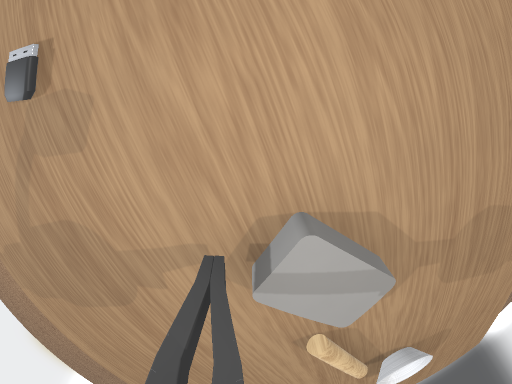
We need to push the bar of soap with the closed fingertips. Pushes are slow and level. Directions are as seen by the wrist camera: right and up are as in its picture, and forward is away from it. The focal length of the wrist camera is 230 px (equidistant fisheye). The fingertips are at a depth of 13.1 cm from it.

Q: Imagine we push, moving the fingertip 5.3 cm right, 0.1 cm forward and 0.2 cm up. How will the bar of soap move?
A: It slides, and turns clockwise by about 10° (seen from above).

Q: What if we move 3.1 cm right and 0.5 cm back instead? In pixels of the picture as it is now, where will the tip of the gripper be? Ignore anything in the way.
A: (267, 267)

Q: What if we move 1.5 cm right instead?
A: (240, 265)

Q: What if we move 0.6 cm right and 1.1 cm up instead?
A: (225, 246)

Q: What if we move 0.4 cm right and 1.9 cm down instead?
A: (222, 293)

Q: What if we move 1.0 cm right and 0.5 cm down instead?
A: (231, 273)

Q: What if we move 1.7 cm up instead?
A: (214, 236)
